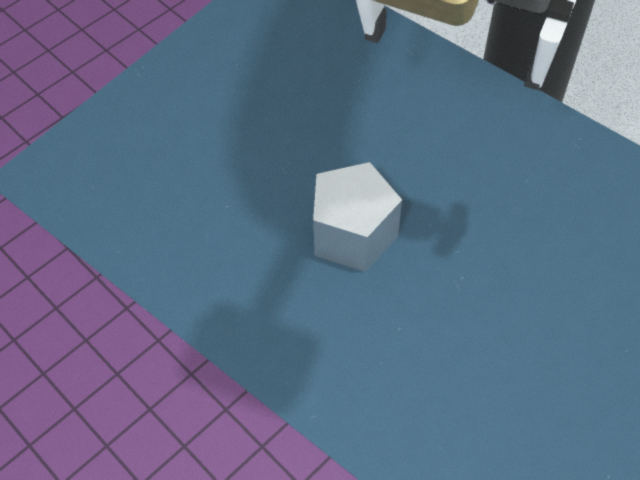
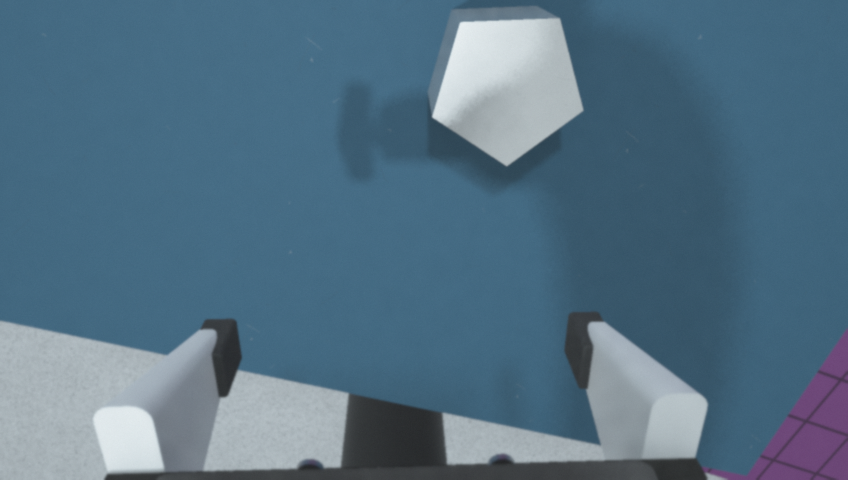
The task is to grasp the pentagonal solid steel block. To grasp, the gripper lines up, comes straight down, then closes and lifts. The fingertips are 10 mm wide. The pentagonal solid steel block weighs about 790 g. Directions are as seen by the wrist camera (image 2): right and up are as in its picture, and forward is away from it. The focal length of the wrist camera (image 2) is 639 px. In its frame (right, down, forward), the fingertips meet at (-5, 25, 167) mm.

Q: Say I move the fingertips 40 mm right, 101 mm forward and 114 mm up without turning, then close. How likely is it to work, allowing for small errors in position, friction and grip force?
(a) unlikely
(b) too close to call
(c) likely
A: b

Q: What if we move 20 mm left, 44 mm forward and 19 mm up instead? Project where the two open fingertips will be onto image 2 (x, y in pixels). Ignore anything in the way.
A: (216, 260) and (475, 256)
